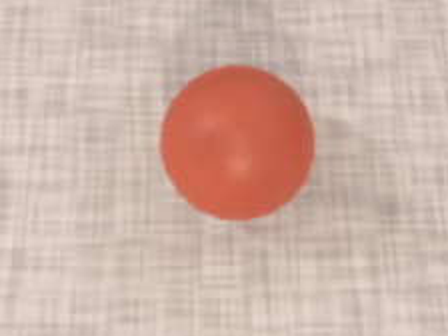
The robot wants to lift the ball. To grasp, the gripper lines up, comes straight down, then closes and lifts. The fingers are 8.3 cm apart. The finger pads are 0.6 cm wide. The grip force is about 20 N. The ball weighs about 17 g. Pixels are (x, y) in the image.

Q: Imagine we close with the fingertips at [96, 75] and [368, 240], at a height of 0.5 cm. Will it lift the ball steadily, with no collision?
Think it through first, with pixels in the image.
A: Way in: clear.
The fingers overlap it by 3.3 cm from their tips.
Width at the pads: 3.7 cm
Once gripped, the pads press on it head-on.
Weight: about 17 g
Center of mass: [236, 142], 0.1 cm horizontally from the middle of where it's gripped
The pads can hold that.
Answer: Yes.
